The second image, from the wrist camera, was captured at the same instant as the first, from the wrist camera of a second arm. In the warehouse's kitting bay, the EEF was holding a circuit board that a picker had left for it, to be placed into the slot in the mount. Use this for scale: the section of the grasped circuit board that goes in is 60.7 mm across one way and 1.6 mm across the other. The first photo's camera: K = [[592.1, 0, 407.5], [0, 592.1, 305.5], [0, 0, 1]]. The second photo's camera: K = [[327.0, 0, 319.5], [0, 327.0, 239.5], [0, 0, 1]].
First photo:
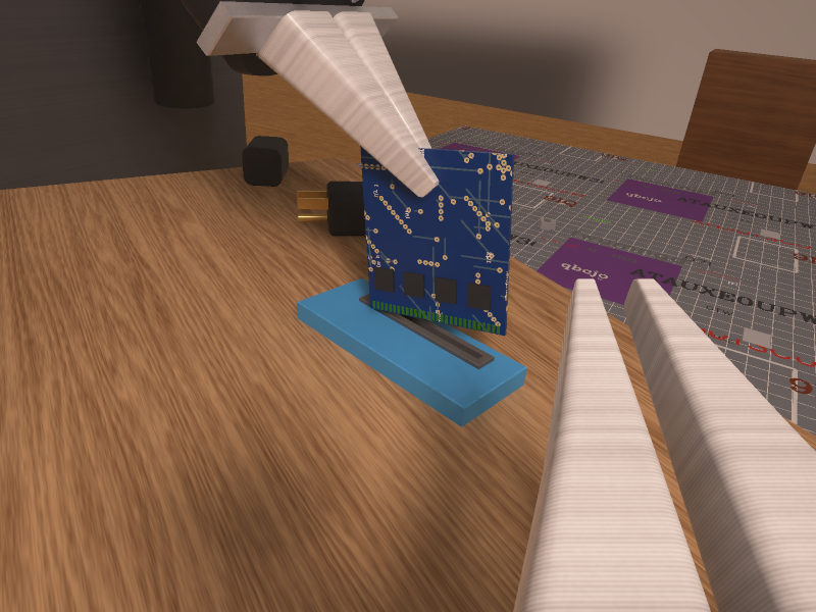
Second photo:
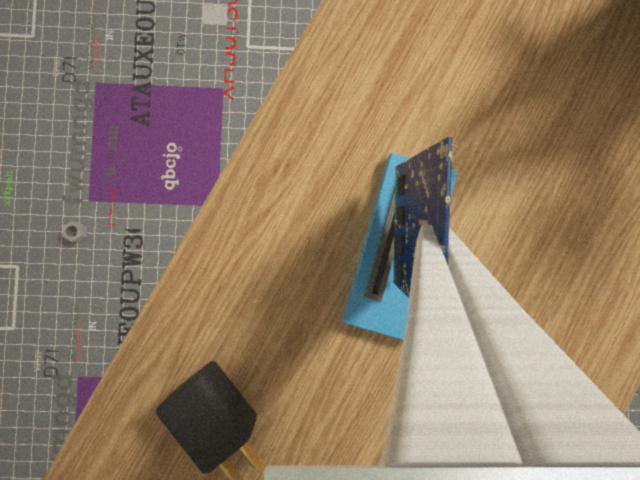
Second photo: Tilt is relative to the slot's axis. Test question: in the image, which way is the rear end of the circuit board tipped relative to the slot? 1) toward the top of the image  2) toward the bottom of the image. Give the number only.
2
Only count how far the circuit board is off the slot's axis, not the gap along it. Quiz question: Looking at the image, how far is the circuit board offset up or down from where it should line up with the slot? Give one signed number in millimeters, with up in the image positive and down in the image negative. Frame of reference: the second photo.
+6 mm
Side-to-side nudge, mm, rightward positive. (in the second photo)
-2 mm
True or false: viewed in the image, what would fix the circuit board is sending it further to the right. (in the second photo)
False
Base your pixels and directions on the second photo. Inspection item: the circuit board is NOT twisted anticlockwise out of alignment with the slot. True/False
False
